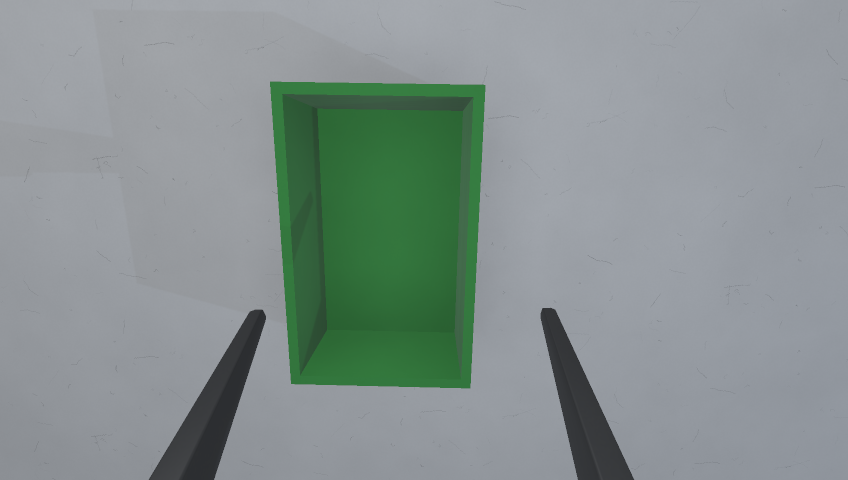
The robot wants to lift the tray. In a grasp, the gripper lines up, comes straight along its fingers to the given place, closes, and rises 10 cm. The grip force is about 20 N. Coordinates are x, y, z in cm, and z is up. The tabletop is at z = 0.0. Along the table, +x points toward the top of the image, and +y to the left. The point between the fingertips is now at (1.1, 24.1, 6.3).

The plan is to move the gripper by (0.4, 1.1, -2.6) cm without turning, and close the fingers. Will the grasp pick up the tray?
Yes

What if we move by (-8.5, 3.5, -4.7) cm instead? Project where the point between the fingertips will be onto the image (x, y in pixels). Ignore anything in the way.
(342, 429)

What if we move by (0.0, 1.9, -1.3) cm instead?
(353, 297)
